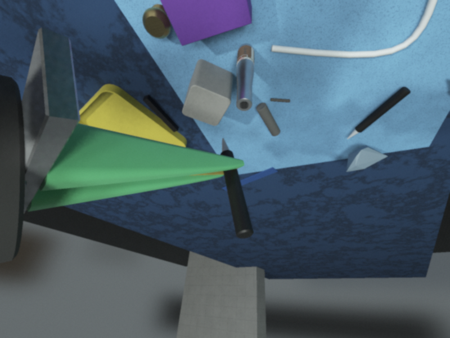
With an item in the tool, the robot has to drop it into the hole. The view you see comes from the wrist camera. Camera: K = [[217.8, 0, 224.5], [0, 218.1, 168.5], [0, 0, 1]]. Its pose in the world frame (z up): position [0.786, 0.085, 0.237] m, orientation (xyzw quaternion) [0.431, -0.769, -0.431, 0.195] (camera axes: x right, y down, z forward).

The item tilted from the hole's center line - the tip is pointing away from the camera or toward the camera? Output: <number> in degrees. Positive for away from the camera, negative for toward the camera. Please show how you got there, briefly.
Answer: Tip at [222, 138]
50 mm back along its center line: [232, 179]
If it were straight, that would be at [218, 185]
The difference has a component of 4.3 px toward the camera
At about 0.63 px/mm, that's 4.3 / 0.63 = 6.8 mm
Its tail end leans asin(6.8 / 50) = 8° that way, so its tip points away from the camera
Final answer: 8

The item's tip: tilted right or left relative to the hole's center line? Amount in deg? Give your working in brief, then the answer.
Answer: Tip at [222, 138]
50 mm back along its center line: [232, 179]
If it were straight, that would be at [218, 185]
The difference has a component of 13.9 px right
At about 1.25 px/mm, that's 13.9 / 1.25 = 11.1 mm
Its tail end leans asin(11.1 / 50) = 13° that way, so its tip points left
Final answer: left, 13 degrees

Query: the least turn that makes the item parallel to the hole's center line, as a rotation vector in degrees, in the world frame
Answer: [-15, 1, 0]

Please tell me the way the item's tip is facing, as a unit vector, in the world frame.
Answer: [0.01, 0.26, -0.97]

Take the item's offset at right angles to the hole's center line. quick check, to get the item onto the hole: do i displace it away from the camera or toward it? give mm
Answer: toward the camera, 22.8 mm

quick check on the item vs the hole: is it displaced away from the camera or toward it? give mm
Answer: away from the camera, 22.8 mm

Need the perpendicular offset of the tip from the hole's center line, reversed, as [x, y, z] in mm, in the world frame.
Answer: [8.8, -27.2, 0.0]

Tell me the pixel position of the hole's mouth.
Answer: [244, 105]

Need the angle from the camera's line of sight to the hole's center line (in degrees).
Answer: 40 degrees

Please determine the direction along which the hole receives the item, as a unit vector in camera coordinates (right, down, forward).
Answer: [0.07, -0.83, 0.55]

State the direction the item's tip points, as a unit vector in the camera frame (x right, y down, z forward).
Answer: [-0.16, -0.74, 0.65]

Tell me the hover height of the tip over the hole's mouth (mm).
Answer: 21.5 mm

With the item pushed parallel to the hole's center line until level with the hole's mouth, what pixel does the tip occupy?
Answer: [224, 122]

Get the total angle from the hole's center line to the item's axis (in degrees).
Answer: 15 degrees
